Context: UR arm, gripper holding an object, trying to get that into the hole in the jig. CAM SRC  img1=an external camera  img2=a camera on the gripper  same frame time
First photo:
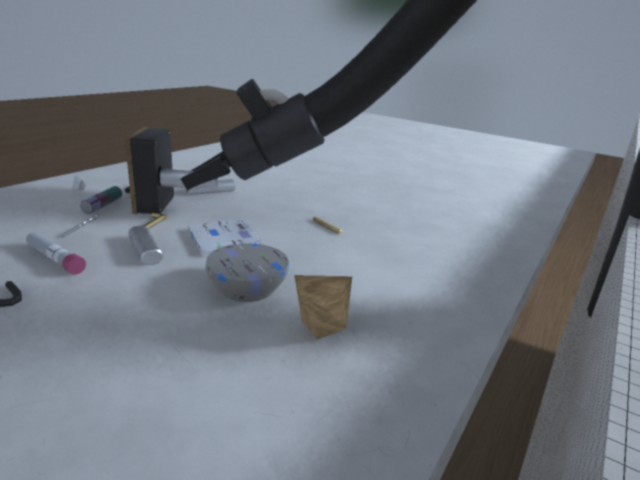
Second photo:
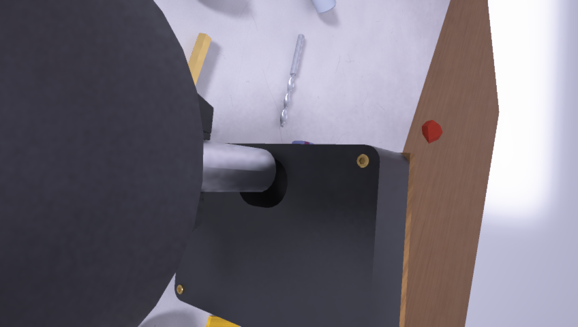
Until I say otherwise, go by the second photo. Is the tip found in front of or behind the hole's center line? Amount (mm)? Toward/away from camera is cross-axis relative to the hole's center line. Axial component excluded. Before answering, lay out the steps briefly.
The second photo: tip at (255, 169), hole at (261, 181)
The first photo: tip at (161, 177), hole at (160, 175)
Let g be the gap along the axis, d the offset away from the second photo's camera, and s the offset downward in the second photo
s ≈ -4.6 mm
In the second photo it looks 2.7 mm out along the axis: 0.65 g + 0.76 d + 0.02 s = 2.7
In the first photo it looks 1.8 mm out along the axis: 0.96 g + 0.09 d + 0.27 s = 1.8
Solving: g = 3.1 mm, d = 1.0 mm
Answer: behind, 1.0 mm

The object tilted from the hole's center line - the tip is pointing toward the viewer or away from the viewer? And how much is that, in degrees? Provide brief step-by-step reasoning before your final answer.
If it were straight, the object would be seen about 42° from end-on
It's seen about 42° from end-on
Its back end leans 42 - 42 = 0°
Answer: 0 degrees

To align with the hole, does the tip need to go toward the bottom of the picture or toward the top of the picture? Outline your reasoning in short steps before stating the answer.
Tip at (255, 169), hole at (261, 181)
Gap along the axis ≈ 3.1 mm
Pushed straight in, it lands at (260, 170)
Its miss has a component of 11.6 px toward the top of the picture
Scale that way ≈ 2.5 px/mm
Offset = 11.6 / 2.5 = 4.6 mm
Answer: down
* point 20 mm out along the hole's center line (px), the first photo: (175, 176)
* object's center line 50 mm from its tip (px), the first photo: (200, 180)
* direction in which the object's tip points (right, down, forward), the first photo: [-1.00, -0.06, -0.05]
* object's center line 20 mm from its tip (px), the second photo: (217, 166)
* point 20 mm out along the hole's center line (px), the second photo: (224, 180)
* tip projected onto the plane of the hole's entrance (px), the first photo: (159, 177)
